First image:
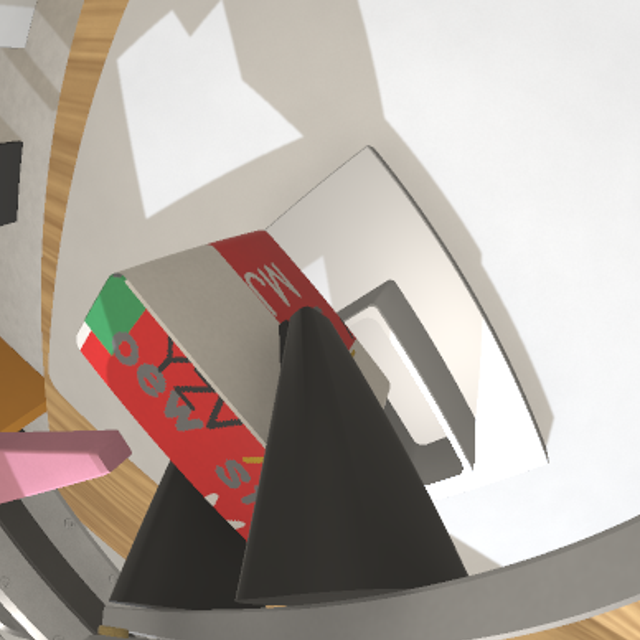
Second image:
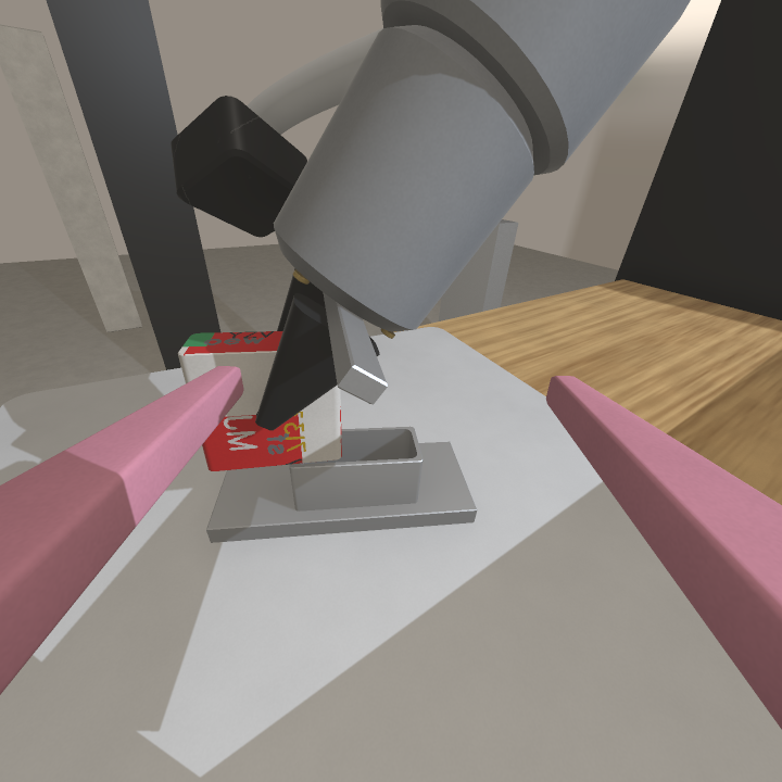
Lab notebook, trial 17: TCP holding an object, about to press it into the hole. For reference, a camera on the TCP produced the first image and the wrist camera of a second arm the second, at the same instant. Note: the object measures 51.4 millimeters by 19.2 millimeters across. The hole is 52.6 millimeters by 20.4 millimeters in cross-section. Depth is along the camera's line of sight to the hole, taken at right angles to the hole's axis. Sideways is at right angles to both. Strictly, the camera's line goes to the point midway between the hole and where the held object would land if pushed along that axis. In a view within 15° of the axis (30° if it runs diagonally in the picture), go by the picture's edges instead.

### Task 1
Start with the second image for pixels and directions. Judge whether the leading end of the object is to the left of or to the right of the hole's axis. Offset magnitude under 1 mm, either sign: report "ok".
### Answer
left
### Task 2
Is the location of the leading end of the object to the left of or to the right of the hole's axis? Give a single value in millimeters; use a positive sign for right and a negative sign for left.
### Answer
-33.0
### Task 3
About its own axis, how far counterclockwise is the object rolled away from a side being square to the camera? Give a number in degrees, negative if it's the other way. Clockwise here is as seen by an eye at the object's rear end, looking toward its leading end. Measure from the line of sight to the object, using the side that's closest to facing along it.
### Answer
-8
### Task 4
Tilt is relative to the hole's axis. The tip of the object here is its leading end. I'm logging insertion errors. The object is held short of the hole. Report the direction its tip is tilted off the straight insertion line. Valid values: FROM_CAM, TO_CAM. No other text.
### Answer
TO_CAM
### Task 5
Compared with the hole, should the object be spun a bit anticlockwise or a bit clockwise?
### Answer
clockwise
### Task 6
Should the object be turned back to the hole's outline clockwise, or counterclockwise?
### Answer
clockwise
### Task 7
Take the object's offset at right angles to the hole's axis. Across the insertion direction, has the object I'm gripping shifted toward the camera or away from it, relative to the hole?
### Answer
It has shifted toward the camera.
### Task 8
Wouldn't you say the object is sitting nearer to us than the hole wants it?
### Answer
Yes
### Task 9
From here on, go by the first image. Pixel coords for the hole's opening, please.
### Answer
[393, 413]
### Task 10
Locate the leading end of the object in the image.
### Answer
[303, 327]
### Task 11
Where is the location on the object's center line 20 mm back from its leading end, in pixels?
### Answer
[271, 358]
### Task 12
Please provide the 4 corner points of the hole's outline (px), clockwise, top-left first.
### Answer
[310, 349], [372, 312], [467, 472], [406, 491]
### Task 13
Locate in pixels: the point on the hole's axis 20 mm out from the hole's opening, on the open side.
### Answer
[376, 459]
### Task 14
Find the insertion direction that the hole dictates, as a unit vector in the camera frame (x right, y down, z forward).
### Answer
[0.46, -0.47, 0.75]
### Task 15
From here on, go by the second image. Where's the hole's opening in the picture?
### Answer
[356, 445]
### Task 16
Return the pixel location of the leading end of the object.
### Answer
[278, 450]
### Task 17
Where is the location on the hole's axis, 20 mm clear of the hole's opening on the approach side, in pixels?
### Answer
[356, 408]
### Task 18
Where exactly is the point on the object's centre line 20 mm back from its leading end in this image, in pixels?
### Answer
[273, 410]
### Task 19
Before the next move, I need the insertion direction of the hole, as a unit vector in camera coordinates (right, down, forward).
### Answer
[-0.05, 0.84, 0.54]
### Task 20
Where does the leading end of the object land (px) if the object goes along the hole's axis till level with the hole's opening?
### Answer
[279, 457]
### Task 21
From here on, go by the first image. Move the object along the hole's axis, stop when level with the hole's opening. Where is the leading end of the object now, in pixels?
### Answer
[309, 322]
